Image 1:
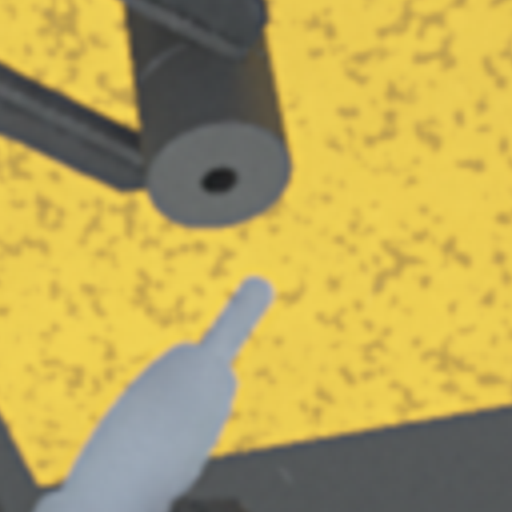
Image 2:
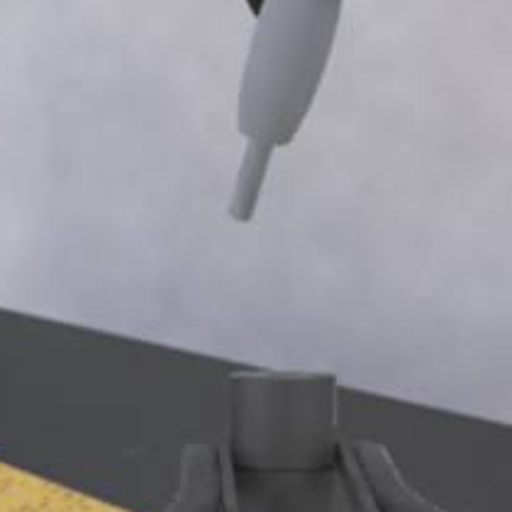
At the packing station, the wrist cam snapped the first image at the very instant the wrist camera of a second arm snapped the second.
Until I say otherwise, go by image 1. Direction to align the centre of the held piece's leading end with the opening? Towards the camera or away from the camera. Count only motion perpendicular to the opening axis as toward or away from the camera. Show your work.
Image 1: tip at (258, 289), opening at (219, 180)
Image 2: tip at (239, 215), opening at (282, 373)
Let g be the gap along the axis, d the offset away from image 1's camera, and s the offset to the right in image 1
s ≈ 2.2 mm
In image 1 it looks 11.8 mm out along the axis: 0.71 g + 0.71 d - 0.01 s = 11.8
In image 2 it looks 24.0 mm out along the axis: 1.0 g + 0.04 d + 0.04 s = 24.0
Solving: g = 24.2 mm, d = -7.6 mm
Final answer: away
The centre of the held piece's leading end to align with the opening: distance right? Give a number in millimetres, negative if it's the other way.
-2.2
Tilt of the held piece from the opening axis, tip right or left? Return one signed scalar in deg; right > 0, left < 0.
+32
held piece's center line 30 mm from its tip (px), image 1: (120, 488)
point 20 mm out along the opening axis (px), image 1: (240, 309)
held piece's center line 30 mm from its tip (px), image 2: (300, 13)
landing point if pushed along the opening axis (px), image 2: (238, 374)
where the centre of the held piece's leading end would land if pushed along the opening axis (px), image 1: (230, 129)
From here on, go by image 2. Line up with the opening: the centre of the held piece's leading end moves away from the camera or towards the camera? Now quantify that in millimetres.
away, 3.6 mm
